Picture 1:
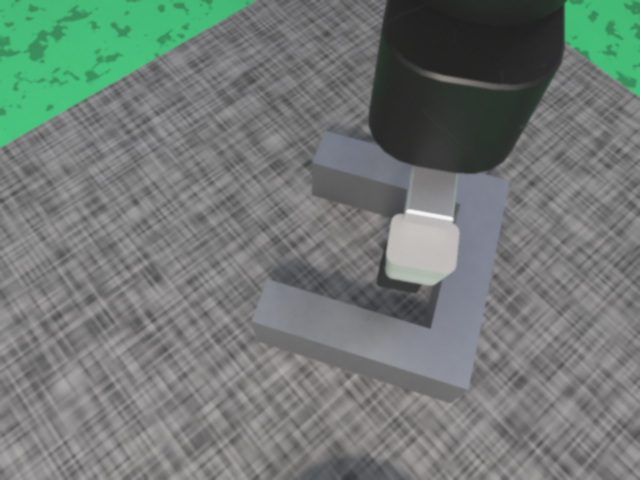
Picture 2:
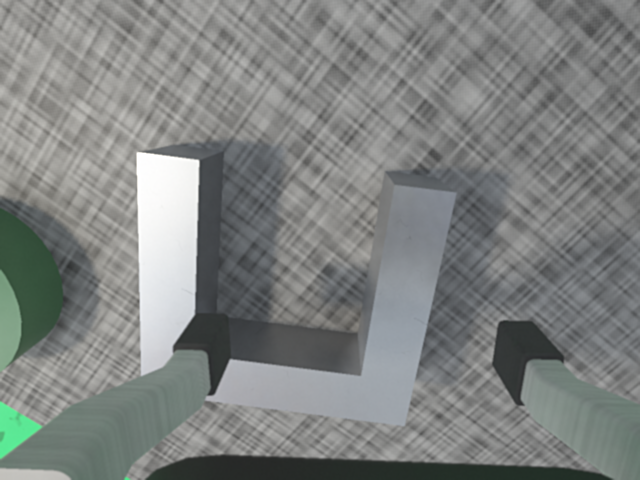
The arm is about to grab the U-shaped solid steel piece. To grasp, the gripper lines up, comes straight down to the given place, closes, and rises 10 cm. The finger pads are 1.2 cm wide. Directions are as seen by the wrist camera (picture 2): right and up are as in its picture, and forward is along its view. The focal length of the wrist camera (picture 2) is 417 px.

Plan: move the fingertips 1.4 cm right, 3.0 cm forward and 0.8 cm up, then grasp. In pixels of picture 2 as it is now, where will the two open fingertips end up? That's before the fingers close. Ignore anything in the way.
[289, 293] and [498, 297]

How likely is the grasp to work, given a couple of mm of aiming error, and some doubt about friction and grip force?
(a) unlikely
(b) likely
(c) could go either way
b
